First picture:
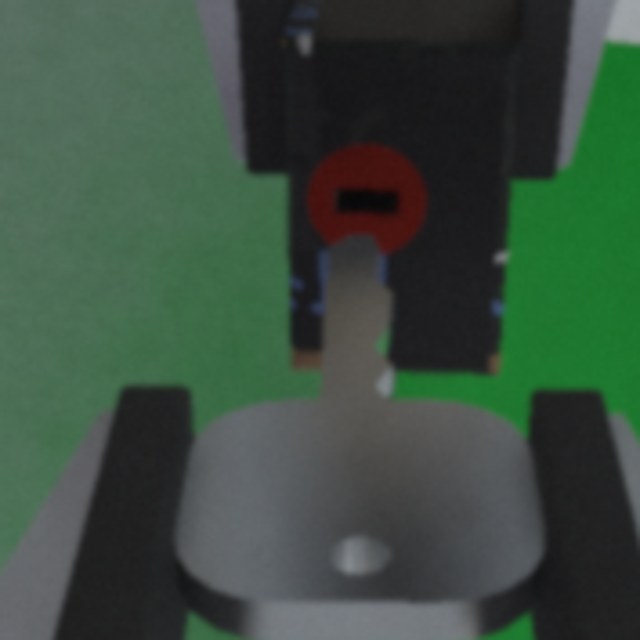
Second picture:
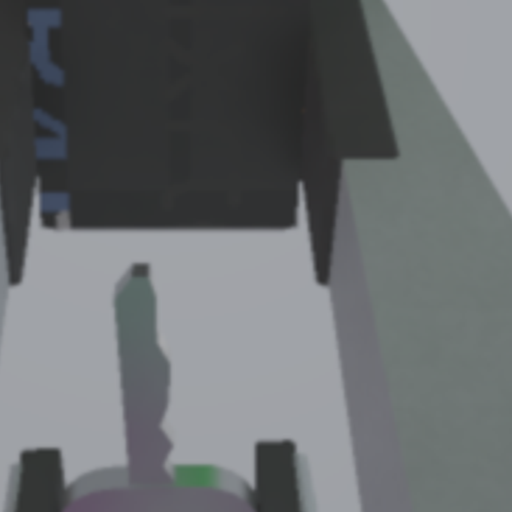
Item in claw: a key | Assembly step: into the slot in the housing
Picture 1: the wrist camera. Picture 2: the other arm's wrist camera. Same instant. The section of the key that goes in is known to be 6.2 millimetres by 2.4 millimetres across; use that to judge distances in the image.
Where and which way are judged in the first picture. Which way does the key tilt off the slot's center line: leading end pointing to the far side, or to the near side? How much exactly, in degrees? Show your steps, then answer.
Leading end at [361, 245]
50 mm back along its center line: [359, 571]
If it were straight, that would be at [324, 557]
The difference has a component of 10.5 px to the far side
At about 12.29 px/mm, that's 10.5 / 12.29 = 0.9 mm
Its back end leans asin(0.9 / 50) = 1° that way, so its leading end points to the near side
=> 1° to the near side
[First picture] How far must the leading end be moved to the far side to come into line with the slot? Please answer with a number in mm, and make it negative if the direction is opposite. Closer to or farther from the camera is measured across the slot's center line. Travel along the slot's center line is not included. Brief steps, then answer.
The first picture: leading end at [361, 245], slot at [366, 201]
The second picture: leading end at [140, 269], slot at [137, 144]
Let g be the gap along the axis, d the offset away from the first picture's camera, and s the offset to the right in the first picture
s ≈ 0.0 mm
In the first picture it looks 4.1 mm out along the axis: 0.38 g + 0.93 d = 4.1
In the second picture it looks 13.3 mm out along the axis: 0.85 g - 0.52 d - 0.04 s = 13.3
Solving: g = 14.7 mm, d = -1.6 mm
=> +1.6
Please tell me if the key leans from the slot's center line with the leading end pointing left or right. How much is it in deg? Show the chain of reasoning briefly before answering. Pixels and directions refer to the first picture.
Leading end at [361, 245]
50 mm back along its center line: [359, 571]
If it were straight, that would be at [324, 557]
The difference has a component of 36.6 px right
At about 15.21 px/mm, that's 36.6 / 15.21 = 2.4 mm
Its back end leans asin(2.4 / 50) = 3° that way, so its leading end points left
=> 3° left
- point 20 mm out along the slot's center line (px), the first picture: [356, 285]
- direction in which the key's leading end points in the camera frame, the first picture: [0.02, -0.56, 0.83]
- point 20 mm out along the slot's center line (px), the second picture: [140, 300]
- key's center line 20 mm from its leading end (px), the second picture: [150, 408]
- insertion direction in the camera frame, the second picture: [0.00, -0.91, -0.42]
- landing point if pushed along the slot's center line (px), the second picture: [139, 152]
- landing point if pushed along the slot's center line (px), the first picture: [368, 187]
